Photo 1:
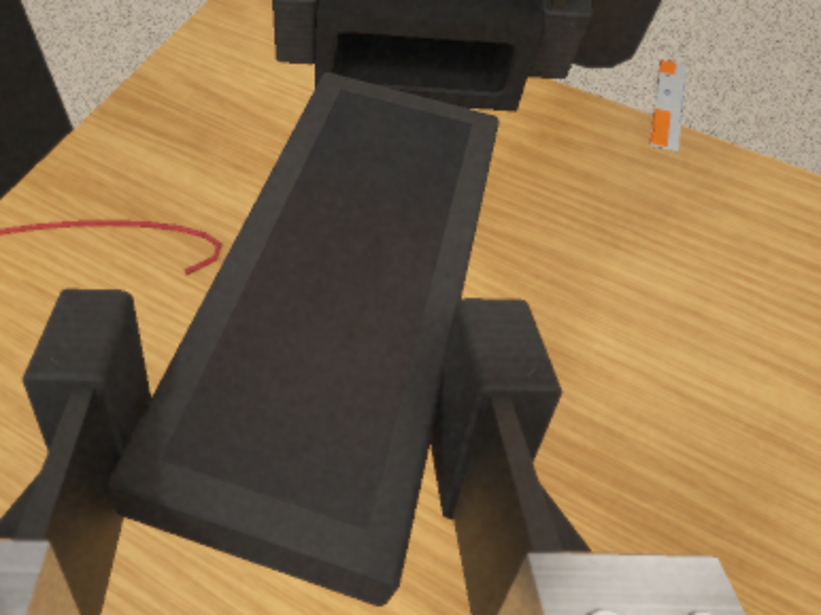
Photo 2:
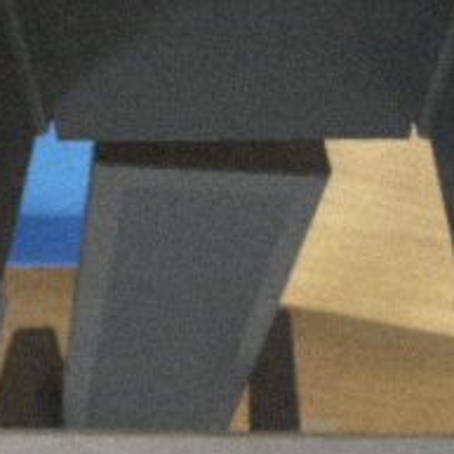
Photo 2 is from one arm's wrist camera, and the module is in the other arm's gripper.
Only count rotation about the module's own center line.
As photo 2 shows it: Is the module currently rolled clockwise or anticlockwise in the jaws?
anticlockwise

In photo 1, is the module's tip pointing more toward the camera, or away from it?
away

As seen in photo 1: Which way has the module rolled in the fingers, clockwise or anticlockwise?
clockwise
